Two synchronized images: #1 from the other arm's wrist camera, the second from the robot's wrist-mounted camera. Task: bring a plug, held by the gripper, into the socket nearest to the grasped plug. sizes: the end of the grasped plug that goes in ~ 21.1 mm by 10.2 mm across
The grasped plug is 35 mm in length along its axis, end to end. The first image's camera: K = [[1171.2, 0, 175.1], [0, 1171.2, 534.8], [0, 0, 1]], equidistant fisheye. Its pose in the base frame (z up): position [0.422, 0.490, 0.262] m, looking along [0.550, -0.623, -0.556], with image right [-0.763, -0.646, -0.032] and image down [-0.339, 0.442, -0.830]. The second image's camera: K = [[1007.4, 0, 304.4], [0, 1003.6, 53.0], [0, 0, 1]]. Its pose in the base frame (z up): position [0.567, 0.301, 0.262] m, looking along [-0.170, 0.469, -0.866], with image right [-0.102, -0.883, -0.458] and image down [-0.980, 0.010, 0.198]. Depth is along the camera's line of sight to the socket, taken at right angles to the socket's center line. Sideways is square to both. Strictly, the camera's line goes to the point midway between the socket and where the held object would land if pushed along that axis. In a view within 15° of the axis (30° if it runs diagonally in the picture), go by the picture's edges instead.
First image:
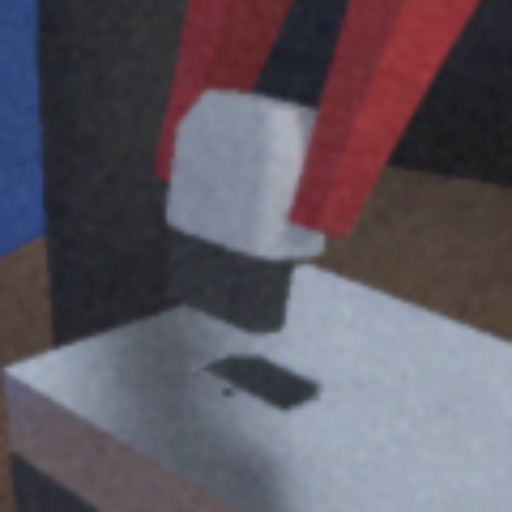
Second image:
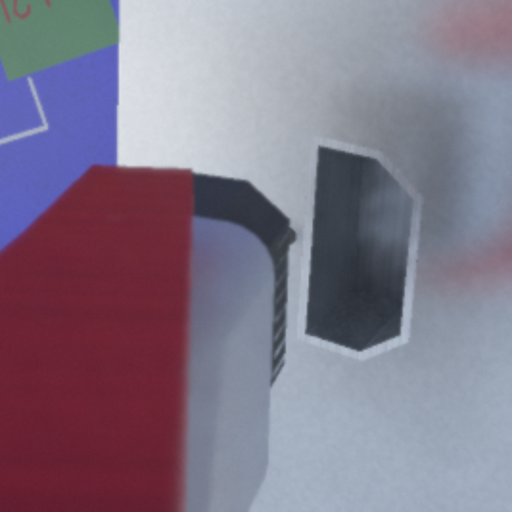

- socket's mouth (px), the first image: (263, 379)
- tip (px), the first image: (231, 312)
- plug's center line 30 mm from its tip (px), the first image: (258, 131)
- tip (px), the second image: (236, 282)
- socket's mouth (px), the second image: (358, 254)
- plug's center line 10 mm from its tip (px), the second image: (195, 336)
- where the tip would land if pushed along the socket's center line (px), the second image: (304, 230)
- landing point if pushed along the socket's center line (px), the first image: (231, 388)
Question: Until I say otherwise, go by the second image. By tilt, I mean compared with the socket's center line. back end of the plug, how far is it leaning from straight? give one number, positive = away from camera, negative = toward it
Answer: -7°
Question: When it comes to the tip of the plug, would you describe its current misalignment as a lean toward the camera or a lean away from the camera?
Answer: Away
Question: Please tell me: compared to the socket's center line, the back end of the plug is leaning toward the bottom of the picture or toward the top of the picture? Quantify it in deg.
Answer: down, 9°
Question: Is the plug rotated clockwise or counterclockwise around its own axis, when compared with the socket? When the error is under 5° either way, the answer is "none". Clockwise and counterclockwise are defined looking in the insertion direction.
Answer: none
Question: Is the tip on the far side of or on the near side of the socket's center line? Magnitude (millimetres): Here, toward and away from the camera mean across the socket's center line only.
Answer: far side, 3.4 mm
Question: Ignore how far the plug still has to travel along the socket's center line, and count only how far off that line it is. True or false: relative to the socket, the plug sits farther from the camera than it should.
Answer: True
